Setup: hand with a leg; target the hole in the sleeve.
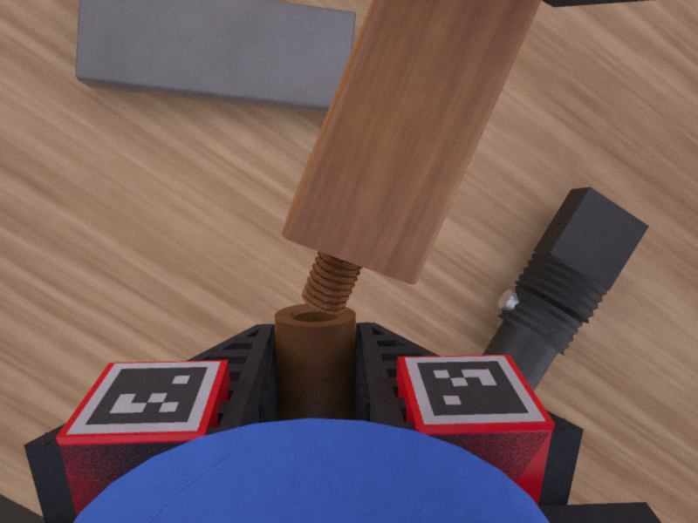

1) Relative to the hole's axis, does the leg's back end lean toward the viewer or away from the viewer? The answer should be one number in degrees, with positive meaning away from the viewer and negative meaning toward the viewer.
-12
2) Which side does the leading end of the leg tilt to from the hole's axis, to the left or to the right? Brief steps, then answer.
Leading end at (322, 302)
30 mm back along its center line: (392, 135)
If it were straight, that would be at (320, 121)
The difference has a component of 68.8 px to the right
At about 6.43 px/mm, that's 68.8 / 6.43 = 10.7 mm
Its back end leans asin(10.7 / 30) = 21° that way, so its leading end points to the left
So: left
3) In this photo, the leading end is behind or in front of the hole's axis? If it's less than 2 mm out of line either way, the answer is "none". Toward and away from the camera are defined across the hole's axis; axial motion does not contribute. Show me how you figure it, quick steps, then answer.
Leading end at (322, 302), hole at (315, 314)
Gap along the axis ≈ 6.2 mm
Pushed straight in, it lands at (322, 337)
Its miss has a component of 23.2 px toward the viewer
Scale that way ≈ 1.67 px/mm
Offset = 23.2 / 1.67 = 13.9 mm
So: in front
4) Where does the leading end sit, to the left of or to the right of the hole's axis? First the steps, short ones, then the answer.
Leading end at (322, 302), hole at (315, 314)
Gap along the axis ≈ 6.2 mm
Pushed straight in, it lands at (322, 337)
Its miss has a component of 6.9 px to the right
Scale that way ≈ 5.38 px/mm
Offset = 6.9 / 5.38 = 1.3 mm
So: right
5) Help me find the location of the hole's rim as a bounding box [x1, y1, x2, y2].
[293, 308, 337, 320]
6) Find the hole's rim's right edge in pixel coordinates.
(337, 313)
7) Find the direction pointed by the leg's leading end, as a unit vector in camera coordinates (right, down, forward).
[-0.37, 0.87, 0.34]
